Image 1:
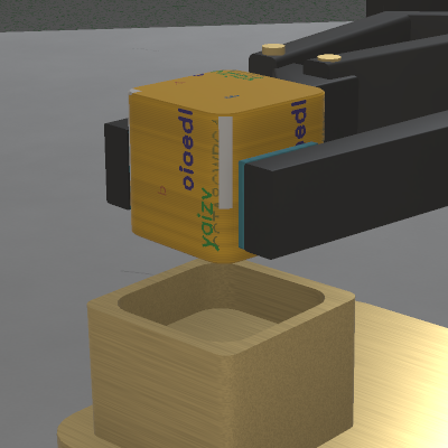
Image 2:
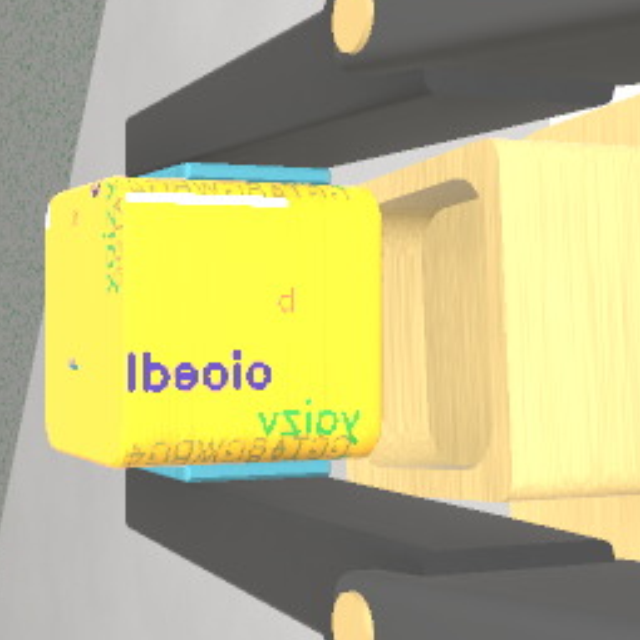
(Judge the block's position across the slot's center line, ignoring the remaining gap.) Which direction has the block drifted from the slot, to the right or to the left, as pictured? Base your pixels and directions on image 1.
It has drifted to the right.
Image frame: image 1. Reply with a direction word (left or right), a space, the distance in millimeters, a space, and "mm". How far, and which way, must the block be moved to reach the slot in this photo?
left 1.1 mm
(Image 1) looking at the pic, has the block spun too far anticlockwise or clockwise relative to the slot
clockwise
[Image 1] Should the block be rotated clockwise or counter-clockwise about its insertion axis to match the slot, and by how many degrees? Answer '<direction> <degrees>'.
counter-clockwise 4
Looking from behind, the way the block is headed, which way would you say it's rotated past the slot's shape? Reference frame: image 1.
Clockwise.
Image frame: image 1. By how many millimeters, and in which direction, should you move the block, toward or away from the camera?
2.0 mm toward the camera
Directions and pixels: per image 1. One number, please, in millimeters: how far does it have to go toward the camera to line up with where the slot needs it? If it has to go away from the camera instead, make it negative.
+2.0 mm
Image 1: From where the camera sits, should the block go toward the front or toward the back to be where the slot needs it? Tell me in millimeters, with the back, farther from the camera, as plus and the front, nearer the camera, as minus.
-2.0 mm
